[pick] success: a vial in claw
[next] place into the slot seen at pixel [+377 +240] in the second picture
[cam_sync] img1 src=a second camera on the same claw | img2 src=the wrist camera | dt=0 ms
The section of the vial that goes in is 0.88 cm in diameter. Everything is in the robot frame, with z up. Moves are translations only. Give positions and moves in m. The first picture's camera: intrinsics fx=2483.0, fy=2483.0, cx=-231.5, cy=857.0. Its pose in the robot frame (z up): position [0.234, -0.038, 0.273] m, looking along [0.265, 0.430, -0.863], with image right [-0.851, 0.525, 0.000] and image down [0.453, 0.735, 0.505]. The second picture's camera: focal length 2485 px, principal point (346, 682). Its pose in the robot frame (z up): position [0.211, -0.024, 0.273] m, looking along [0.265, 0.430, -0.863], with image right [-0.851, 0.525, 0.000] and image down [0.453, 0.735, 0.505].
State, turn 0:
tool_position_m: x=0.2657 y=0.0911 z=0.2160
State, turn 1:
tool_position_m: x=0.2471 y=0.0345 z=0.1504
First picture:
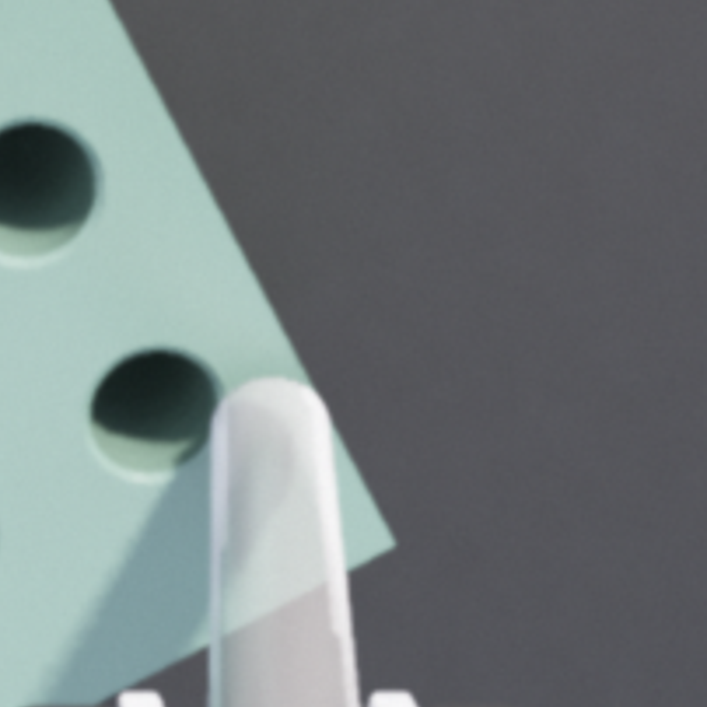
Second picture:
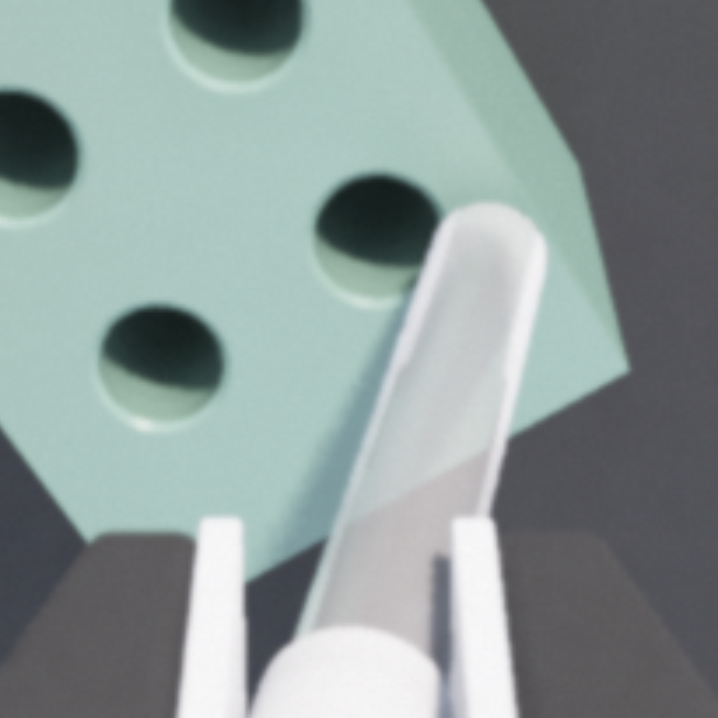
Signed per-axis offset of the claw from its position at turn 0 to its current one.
x=-0.0186 y=-0.0566 z=-0.0656

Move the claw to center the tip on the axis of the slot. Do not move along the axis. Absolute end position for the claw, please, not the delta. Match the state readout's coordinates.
x=0.2541 y=0.0298 z=0.1504

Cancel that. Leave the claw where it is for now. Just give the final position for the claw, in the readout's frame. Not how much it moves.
x=0.2471 y=0.0345 z=0.1504
